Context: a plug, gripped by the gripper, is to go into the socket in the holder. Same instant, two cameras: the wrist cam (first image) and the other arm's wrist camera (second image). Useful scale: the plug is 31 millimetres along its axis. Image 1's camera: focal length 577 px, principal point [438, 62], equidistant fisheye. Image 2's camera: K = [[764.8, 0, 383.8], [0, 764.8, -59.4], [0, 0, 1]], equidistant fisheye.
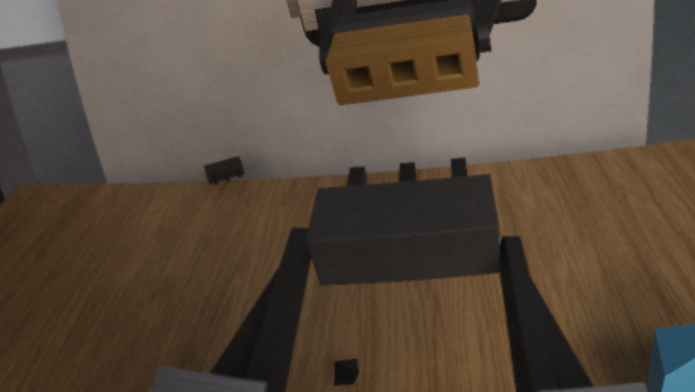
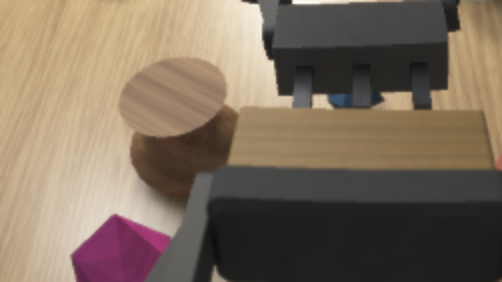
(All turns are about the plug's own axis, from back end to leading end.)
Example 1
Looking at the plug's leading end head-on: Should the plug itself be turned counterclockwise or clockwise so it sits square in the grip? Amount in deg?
9° counterclockwise

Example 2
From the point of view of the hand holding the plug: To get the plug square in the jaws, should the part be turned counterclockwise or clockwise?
clockwise

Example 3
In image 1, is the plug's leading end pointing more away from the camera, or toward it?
away
